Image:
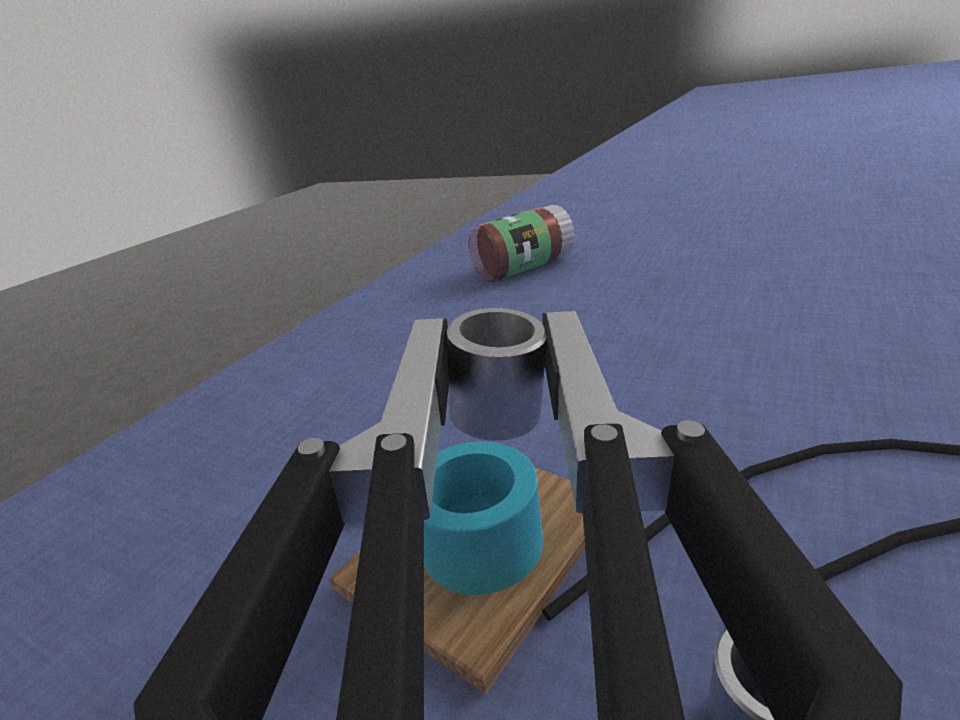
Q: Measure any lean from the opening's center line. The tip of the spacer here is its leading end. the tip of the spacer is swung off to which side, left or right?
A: left

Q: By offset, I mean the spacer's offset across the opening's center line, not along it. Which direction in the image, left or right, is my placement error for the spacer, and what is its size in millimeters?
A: Right, 9.9 mm

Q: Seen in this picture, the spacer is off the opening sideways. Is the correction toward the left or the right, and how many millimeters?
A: Toward the left, 9.9 mm

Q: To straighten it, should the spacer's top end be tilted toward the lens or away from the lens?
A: Away from the lens, 3 degrees.

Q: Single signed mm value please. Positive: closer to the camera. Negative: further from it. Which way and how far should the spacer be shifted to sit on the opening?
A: -2.0

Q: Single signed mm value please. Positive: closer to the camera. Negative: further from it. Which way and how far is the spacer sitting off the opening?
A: 2.0

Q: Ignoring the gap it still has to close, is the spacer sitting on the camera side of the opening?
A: Yes
